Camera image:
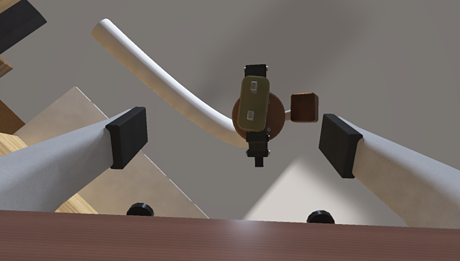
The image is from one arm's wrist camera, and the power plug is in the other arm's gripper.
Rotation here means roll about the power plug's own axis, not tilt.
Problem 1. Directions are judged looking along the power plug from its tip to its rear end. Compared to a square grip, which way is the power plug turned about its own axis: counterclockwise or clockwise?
clockwise

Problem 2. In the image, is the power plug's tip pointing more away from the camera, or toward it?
toward

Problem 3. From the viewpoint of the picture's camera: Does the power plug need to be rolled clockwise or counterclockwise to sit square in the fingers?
counterclockwise

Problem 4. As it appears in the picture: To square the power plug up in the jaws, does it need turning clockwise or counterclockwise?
counterclockwise

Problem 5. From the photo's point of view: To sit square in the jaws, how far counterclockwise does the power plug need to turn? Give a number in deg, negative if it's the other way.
8
